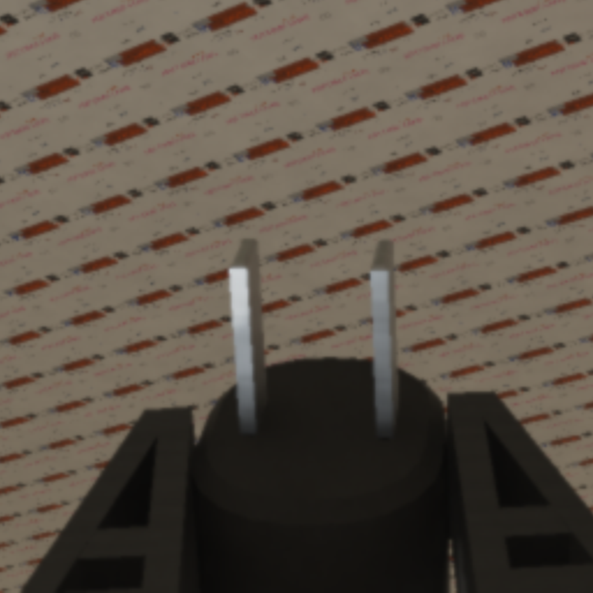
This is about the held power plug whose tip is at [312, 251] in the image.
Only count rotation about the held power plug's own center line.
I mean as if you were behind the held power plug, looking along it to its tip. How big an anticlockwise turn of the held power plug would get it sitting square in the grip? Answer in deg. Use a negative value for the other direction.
-8
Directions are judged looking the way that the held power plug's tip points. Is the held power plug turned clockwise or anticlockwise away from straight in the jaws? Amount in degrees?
8° anticlockwise
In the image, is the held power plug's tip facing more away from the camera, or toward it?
Toward
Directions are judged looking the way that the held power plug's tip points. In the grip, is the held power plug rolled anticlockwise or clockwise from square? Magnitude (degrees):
8° anticlockwise
